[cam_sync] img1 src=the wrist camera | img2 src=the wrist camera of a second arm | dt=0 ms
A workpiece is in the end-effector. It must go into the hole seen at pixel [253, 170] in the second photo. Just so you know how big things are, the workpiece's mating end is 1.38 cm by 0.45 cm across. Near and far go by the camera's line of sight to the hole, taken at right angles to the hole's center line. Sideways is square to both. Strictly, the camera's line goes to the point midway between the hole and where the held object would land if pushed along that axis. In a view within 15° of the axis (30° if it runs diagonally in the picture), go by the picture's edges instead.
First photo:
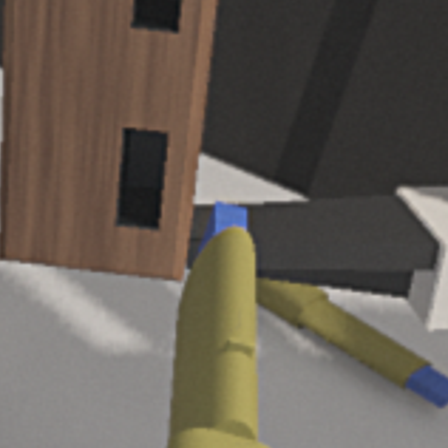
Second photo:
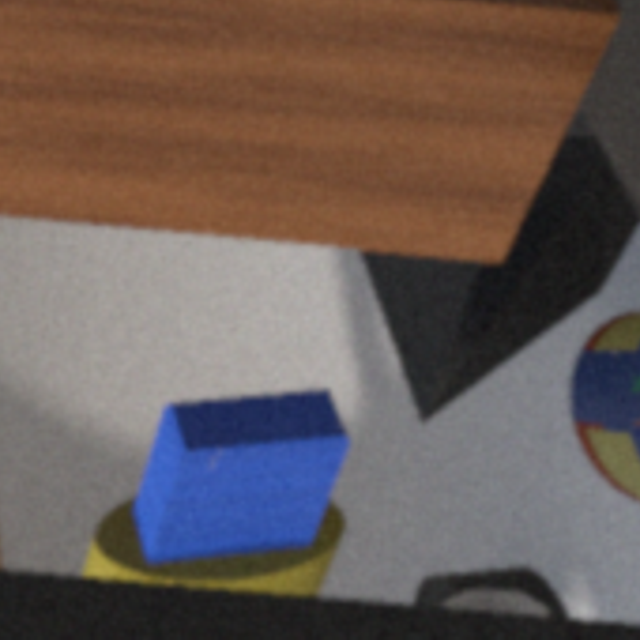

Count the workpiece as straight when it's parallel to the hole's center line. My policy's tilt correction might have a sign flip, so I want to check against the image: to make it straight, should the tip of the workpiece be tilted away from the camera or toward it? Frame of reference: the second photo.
The tip should be tilted toward the camera.
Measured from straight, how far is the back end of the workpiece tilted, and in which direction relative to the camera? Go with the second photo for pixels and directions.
2°, toward the camera
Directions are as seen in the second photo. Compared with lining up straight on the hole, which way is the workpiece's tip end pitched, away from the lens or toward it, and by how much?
Away from the lens, 2°
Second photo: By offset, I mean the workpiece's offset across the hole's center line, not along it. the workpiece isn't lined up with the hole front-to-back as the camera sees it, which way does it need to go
back, away from the camera
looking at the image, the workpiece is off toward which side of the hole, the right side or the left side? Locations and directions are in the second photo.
the right side
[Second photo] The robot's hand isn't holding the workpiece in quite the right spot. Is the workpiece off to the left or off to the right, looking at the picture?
It's off to the right.
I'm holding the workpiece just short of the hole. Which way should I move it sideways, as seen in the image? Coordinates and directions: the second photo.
Left.
